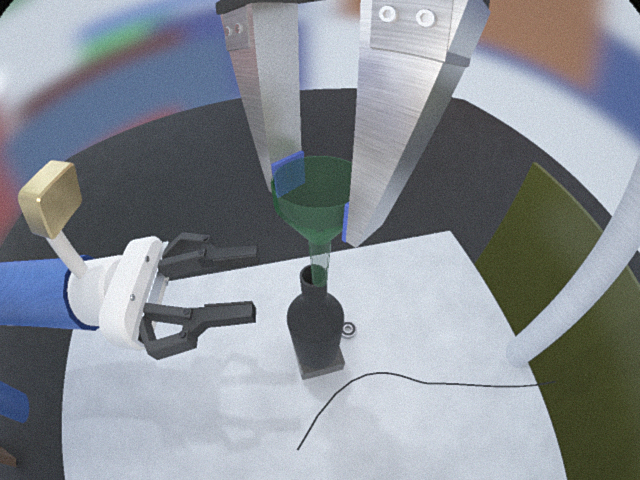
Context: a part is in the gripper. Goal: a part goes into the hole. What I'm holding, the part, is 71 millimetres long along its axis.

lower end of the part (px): x=320, y=280
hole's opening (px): x=313, y=274
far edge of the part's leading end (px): x=319, y=274
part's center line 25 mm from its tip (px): x=319, y=254
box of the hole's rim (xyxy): [302, 265, 325, 284]
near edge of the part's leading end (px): x=320, y=287
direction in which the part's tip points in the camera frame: [0.00, 0.65, 0.76]
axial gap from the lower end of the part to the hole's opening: 5.8 mm
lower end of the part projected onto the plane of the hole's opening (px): x=320, y=285

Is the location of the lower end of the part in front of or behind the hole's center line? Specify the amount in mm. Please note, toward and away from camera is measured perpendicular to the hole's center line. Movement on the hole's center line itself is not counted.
8.4 mm in front

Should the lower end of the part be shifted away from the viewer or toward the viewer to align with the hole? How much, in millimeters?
8.4 mm away
